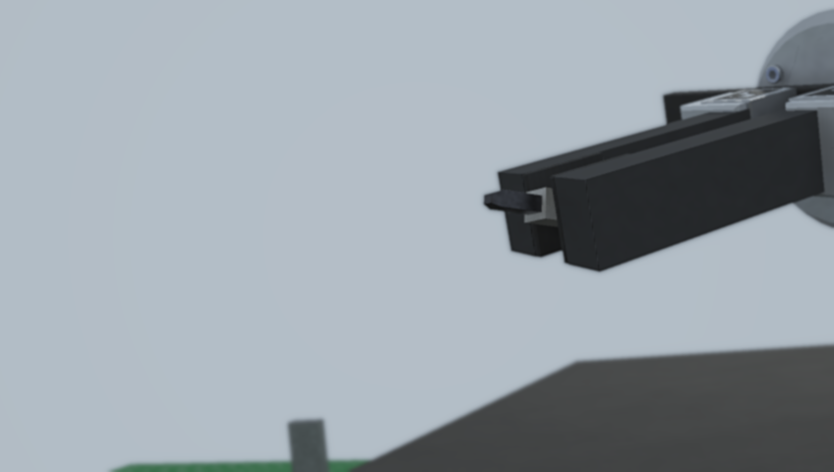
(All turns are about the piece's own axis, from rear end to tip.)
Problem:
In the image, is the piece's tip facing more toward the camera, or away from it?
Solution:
Toward

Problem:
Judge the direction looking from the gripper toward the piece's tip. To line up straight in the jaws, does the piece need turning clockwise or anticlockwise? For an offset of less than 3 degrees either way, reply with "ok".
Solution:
Anticlockwise
